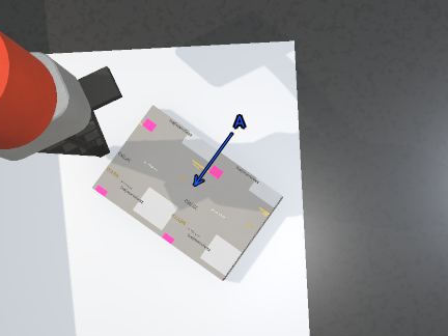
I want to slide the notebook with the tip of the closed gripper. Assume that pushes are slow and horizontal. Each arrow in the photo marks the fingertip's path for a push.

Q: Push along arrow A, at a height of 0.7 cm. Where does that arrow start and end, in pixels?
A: From (231, 133) to (194, 184)

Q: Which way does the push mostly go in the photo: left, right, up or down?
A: down

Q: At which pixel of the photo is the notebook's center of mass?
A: (188, 192)

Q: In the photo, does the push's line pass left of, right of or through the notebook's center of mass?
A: Through it

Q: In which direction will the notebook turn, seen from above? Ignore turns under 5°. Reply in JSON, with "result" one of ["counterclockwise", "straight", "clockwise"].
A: {"result": "straight"}
